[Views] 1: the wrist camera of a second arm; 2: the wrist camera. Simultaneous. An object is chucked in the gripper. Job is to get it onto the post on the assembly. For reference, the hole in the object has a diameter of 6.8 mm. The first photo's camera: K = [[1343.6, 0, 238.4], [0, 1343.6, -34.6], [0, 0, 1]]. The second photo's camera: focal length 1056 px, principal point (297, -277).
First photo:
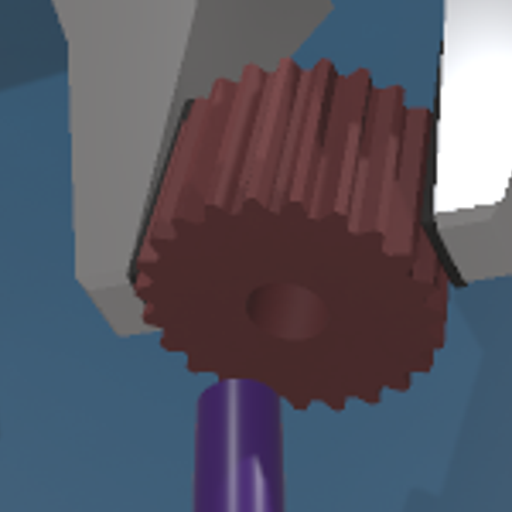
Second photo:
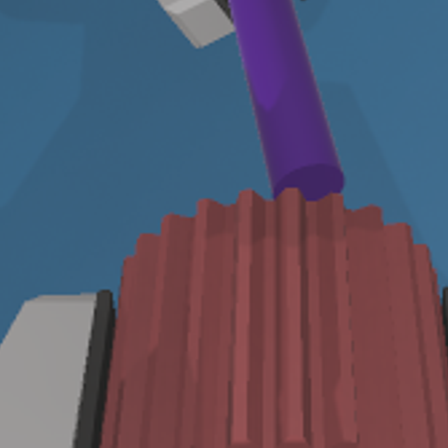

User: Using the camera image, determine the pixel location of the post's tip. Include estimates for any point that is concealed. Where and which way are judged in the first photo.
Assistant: (238, 408)
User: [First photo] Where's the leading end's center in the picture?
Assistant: (287, 311)
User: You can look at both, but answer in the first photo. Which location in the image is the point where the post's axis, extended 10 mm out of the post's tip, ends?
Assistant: (238, 310)
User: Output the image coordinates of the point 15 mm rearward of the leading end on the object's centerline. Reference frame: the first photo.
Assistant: (313, 179)
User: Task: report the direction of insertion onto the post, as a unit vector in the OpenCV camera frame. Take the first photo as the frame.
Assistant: [0.00, 0.52, -0.85]
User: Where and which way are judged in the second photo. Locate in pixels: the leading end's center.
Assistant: (278, 283)
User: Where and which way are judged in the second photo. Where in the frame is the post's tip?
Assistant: (309, 188)
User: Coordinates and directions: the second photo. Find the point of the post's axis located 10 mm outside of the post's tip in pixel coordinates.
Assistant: (337, 299)
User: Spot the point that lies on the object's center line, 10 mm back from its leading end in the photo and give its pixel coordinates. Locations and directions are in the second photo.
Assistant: (279, 419)
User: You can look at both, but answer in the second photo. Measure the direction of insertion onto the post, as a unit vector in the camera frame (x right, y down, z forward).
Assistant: [-0.22, -0.51, 0.83]
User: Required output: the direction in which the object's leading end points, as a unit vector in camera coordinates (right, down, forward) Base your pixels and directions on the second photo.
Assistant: [-0.02, -0.53, 0.85]
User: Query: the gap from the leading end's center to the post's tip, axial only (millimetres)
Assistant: 8 mm
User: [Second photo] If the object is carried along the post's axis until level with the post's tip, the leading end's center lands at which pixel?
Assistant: (260, 196)
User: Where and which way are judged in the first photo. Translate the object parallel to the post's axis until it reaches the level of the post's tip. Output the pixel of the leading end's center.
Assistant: (290, 390)
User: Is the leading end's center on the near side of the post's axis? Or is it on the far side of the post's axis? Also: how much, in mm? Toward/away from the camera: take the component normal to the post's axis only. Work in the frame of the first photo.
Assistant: near side, 2 mm
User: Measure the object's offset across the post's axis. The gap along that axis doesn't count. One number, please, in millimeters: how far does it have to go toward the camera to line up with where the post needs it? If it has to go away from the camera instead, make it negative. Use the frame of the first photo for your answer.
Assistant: -2 mm
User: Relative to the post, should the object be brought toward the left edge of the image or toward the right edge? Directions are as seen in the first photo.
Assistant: It should be brought toward the left edge.
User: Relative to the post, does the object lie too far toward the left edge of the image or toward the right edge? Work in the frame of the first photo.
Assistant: It lies too far toward the right edge.
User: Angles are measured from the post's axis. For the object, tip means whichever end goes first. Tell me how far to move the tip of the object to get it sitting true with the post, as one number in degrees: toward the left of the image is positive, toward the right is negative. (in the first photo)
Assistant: -10.9°
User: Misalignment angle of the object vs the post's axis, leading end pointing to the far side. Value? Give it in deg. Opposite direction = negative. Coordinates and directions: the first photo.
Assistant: 4.3
